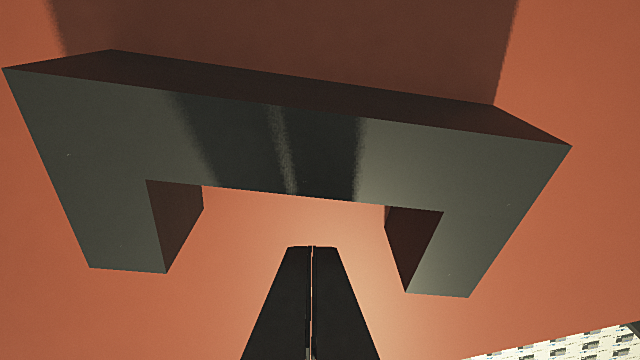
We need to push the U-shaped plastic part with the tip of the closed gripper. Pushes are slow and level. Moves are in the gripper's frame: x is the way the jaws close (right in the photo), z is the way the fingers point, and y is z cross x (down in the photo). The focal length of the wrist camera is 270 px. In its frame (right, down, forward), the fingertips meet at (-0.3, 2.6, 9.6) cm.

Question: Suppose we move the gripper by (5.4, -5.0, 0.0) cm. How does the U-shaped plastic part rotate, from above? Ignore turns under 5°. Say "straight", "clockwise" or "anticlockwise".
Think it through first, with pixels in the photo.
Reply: The push goes from (312, 251) to (517, 116).
In the photo, it goes mostly right.
The center of mass is at (304, 163). Projected to the push's height, it's at (304, 168).
The push's line passes below the center of mass.
Pushing right, below the center of mass, turns it counterclockwise.
Answer: anticlockwise
